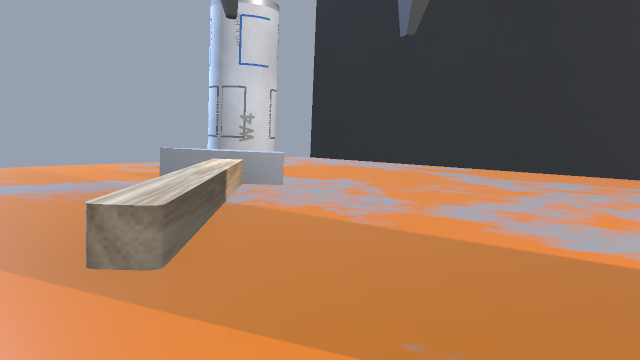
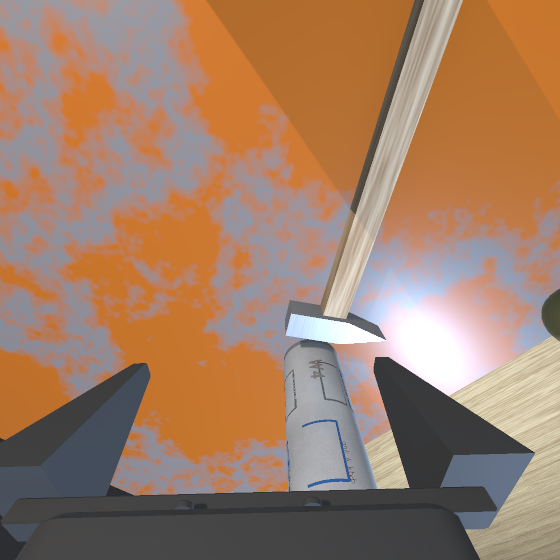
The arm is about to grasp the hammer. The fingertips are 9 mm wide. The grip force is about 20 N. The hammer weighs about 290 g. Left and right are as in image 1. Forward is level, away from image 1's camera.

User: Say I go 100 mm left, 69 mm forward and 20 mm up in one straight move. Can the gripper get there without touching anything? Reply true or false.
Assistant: false
